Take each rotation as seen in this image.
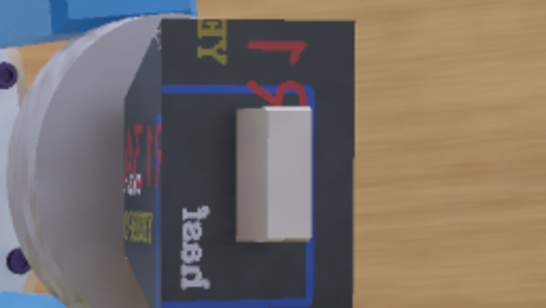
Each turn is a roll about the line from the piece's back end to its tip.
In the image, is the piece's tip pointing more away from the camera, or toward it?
Toward
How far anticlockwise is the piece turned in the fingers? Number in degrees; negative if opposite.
-4.9
